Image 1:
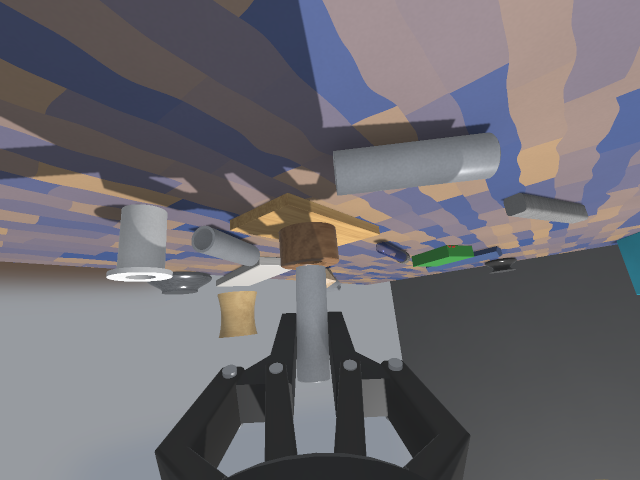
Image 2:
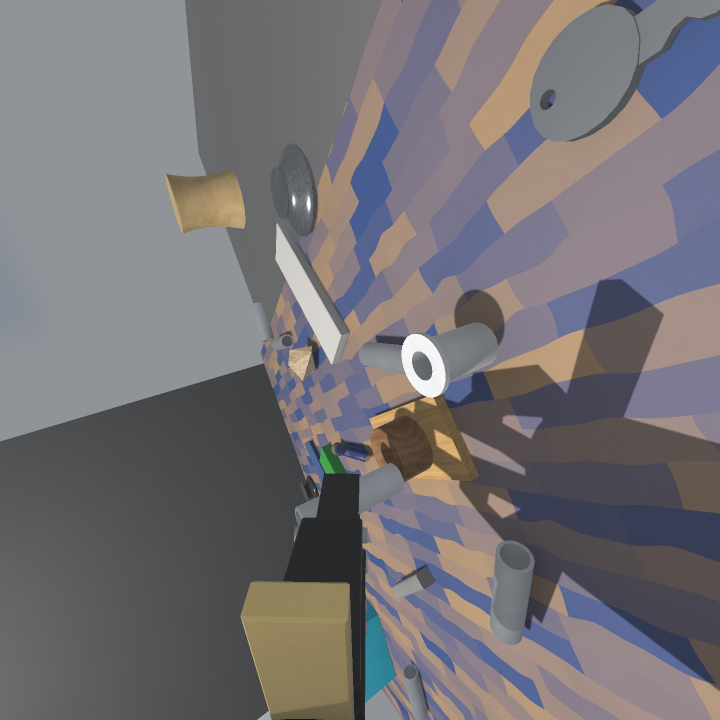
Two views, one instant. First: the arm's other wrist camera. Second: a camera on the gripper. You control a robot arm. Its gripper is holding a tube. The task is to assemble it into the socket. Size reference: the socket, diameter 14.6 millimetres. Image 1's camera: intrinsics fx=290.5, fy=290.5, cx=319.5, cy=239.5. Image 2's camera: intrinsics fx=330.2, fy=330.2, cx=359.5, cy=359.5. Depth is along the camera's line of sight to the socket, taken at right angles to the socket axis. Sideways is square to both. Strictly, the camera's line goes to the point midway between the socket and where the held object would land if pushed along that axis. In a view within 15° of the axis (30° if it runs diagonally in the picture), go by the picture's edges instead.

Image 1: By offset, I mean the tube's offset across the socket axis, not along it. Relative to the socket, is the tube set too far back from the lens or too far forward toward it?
Too far forward toward the lens, 14 mm.
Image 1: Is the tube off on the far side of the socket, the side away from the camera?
No
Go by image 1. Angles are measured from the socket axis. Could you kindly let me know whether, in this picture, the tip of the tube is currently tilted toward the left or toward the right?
The tip is tilted toward the right.
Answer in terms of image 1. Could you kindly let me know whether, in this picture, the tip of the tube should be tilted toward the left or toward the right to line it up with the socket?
The tip should be tilted toward the left.
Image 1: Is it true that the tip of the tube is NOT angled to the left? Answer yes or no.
yes
